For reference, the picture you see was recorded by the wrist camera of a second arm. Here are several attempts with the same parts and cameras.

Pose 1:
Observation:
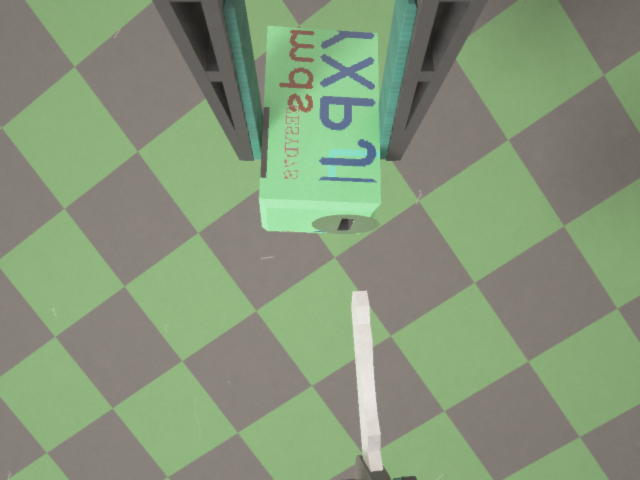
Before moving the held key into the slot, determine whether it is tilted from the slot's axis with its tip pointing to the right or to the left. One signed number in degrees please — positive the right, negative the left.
-4
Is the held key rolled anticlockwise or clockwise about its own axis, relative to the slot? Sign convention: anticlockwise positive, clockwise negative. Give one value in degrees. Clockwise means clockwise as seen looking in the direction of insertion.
-1
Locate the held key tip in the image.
(359, 291)

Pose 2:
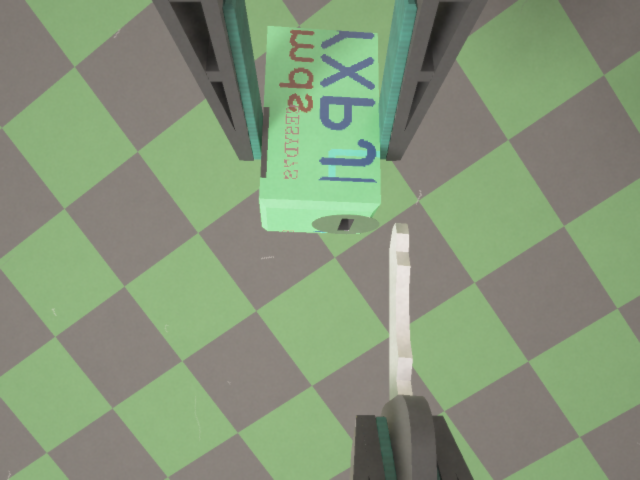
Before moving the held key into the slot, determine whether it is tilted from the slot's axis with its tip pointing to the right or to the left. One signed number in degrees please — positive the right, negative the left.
2
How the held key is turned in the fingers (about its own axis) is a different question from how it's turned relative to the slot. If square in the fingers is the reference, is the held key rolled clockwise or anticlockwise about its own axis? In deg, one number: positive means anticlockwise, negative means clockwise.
0
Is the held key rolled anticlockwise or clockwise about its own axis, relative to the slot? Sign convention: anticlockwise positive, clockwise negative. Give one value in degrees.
1
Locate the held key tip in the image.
(399, 226)

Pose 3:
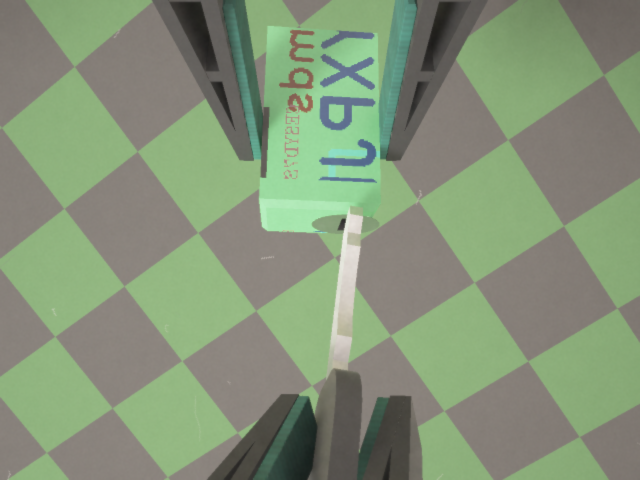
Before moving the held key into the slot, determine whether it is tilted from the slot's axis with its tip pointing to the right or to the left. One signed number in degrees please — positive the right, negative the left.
5
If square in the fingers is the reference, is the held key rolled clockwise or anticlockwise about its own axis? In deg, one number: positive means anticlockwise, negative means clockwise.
-29
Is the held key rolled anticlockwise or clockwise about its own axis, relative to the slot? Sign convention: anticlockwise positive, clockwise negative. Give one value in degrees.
-2
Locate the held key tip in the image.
(355, 210)

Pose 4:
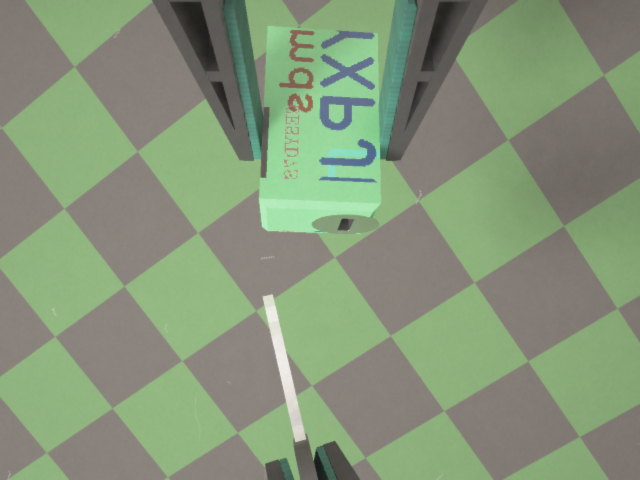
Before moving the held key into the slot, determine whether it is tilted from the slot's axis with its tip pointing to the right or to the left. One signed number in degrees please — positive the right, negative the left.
-15
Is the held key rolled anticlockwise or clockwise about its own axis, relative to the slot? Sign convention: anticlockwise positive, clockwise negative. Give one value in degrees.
1
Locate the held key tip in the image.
(267, 296)

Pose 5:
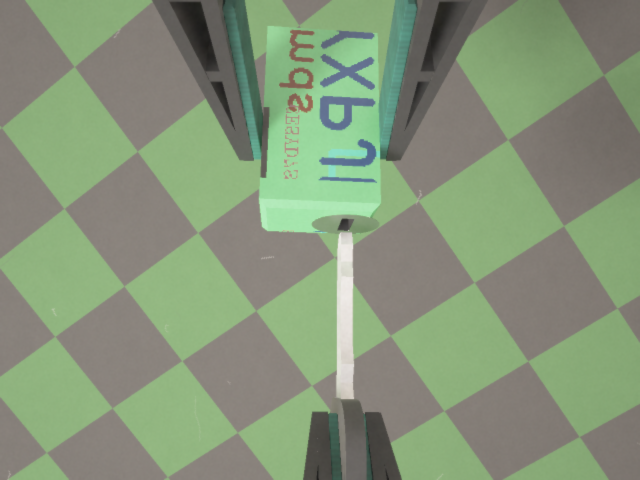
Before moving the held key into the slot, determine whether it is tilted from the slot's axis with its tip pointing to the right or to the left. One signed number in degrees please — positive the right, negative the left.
0
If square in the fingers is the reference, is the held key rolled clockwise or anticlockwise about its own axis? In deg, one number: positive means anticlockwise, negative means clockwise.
0
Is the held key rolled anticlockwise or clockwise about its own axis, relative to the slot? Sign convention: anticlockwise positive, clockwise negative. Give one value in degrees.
0
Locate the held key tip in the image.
(345, 234)

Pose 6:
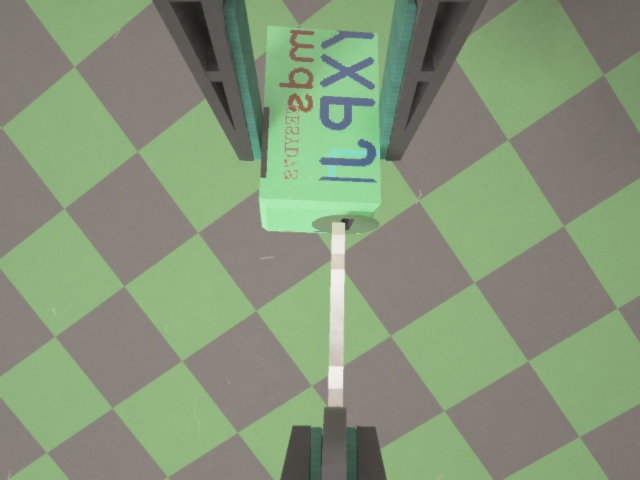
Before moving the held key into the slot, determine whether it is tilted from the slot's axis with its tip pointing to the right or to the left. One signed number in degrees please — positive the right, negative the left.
1
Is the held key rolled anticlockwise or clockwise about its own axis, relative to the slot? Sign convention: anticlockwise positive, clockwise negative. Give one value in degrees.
7
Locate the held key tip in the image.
(338, 225)

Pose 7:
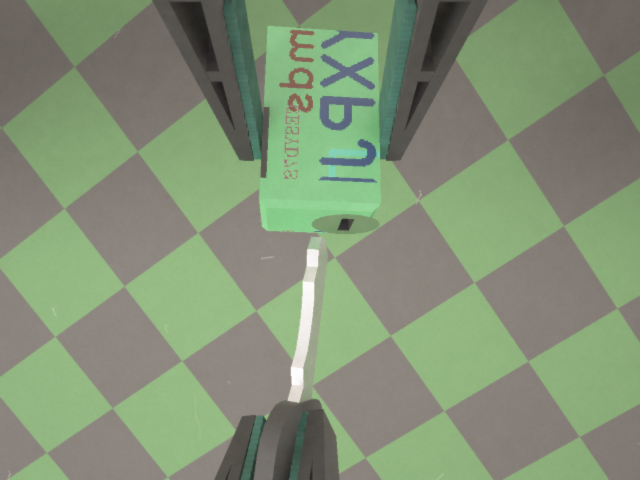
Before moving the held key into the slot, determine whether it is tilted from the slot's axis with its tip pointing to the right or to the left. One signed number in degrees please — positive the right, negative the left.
6
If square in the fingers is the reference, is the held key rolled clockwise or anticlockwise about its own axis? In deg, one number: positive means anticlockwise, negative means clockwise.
1
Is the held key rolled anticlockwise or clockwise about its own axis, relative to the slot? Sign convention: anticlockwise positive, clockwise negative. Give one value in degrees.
22
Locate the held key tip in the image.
(318, 238)

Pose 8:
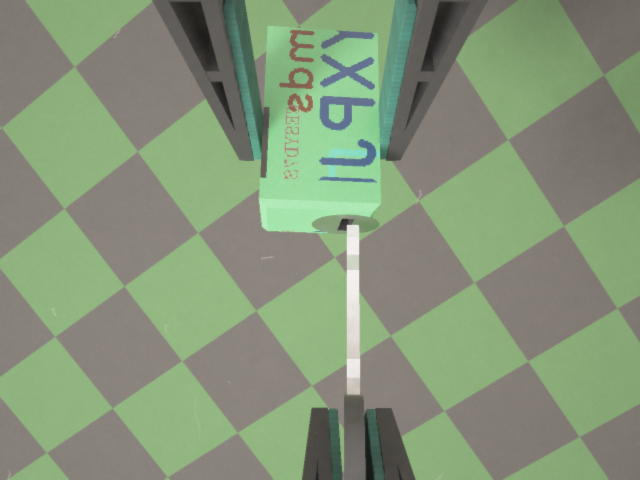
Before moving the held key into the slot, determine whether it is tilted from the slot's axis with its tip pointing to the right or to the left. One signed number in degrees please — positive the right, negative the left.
0
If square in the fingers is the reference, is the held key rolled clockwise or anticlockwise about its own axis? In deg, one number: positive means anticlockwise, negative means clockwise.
8
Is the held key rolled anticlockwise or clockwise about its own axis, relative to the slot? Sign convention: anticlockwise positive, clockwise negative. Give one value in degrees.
8
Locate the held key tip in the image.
(352, 226)
